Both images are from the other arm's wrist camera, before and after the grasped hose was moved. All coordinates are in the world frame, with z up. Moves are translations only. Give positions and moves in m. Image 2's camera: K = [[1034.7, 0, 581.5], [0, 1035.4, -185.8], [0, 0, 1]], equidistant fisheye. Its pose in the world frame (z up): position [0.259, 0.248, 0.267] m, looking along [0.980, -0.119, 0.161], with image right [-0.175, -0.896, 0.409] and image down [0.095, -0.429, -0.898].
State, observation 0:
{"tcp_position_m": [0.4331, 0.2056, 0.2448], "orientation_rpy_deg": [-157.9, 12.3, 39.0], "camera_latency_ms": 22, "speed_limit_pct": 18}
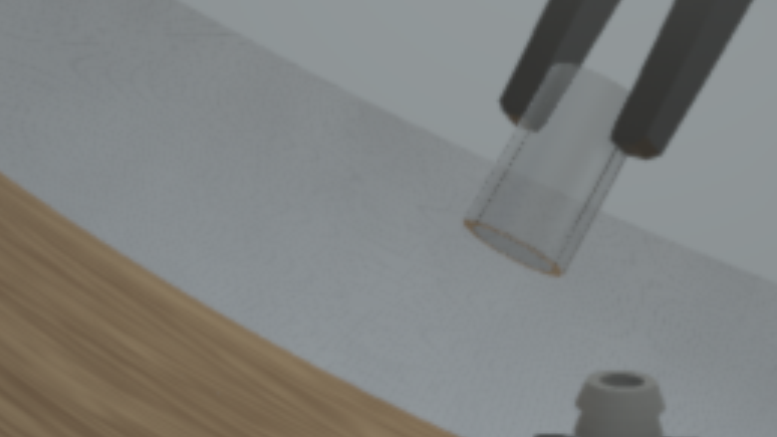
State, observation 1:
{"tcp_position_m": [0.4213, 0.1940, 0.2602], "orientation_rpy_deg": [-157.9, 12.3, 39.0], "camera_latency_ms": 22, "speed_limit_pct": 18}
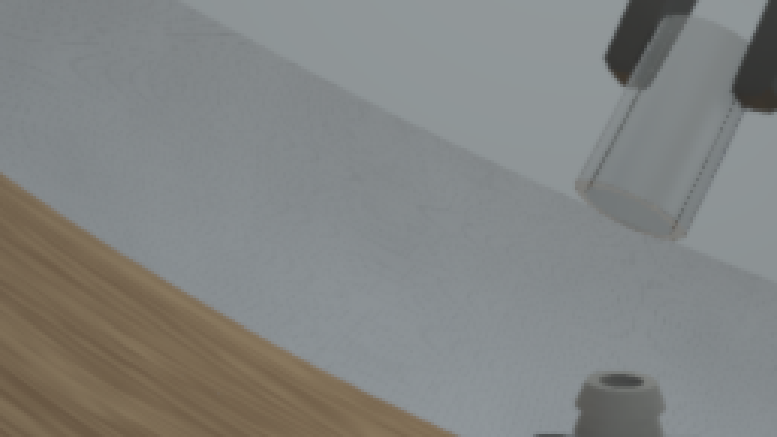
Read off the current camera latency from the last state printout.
22 ms
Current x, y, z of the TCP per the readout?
[0.4213, 0.1940, 0.2602]
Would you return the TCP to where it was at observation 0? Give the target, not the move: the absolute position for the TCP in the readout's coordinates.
[0.4331, 0.2056, 0.2448]
